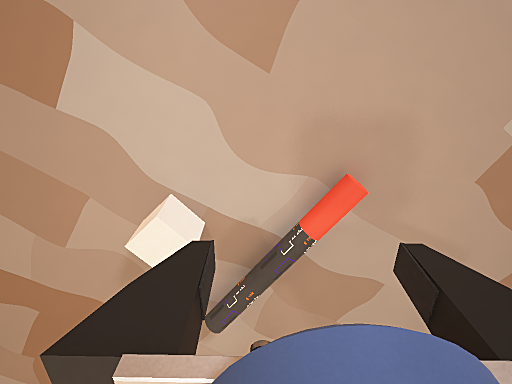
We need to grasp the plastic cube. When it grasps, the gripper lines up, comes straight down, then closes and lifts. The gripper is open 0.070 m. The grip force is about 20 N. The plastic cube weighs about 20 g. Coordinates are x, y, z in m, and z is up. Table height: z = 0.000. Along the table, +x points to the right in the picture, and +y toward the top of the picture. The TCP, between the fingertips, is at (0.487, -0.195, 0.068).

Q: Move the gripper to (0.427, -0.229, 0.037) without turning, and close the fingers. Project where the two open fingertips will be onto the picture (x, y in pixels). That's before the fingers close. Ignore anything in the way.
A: (114, 270) and (245, 272)

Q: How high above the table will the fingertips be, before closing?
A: 0.037 m

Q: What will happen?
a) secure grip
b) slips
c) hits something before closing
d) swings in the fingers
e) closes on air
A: e

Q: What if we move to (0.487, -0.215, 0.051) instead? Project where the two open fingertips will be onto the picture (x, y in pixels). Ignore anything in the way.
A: (222, 266) and (372, 269)

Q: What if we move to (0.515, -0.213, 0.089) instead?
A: (288, 334) and (491, 338)

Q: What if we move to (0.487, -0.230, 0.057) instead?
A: (222, 302) and (371, 305)
